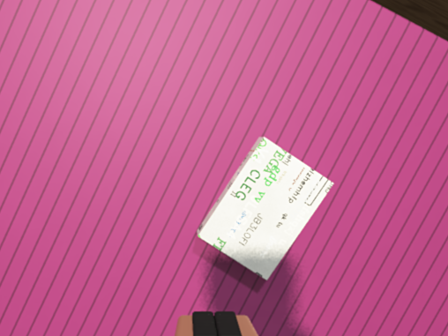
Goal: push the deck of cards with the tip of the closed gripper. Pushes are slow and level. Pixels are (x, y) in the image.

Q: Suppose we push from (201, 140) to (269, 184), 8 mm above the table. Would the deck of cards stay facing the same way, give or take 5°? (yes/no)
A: no
